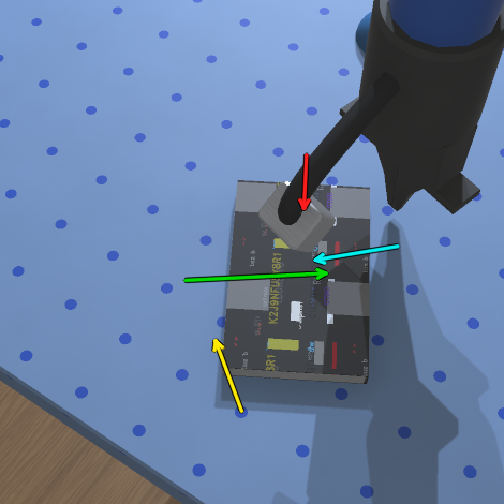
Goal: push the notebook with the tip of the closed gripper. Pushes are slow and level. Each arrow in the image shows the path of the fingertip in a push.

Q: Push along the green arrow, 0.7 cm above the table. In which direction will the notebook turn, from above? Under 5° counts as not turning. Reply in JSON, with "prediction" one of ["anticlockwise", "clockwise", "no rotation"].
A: {"prediction": "no rotation"}
